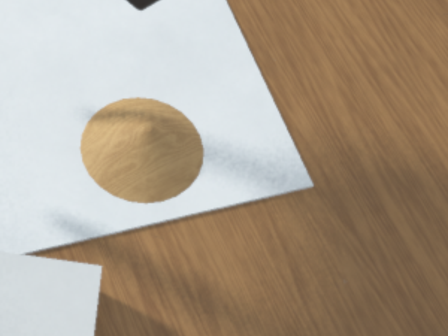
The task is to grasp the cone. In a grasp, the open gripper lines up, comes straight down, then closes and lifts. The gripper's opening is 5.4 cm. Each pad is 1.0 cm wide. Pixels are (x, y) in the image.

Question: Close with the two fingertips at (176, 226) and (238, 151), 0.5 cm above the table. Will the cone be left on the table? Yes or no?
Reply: Yes
